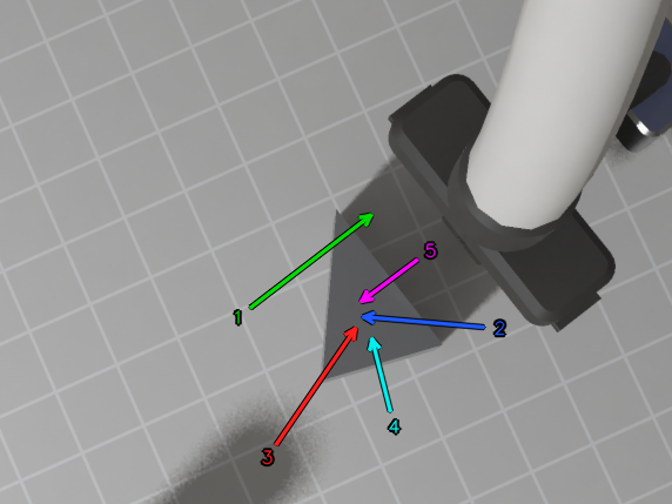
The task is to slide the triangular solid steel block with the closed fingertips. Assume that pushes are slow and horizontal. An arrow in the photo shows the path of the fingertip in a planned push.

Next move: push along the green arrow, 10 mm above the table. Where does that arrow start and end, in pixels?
From (251, 307) to (370, 215)

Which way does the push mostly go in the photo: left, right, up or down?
right

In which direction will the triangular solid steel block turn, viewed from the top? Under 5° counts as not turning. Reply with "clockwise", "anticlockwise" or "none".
clockwise
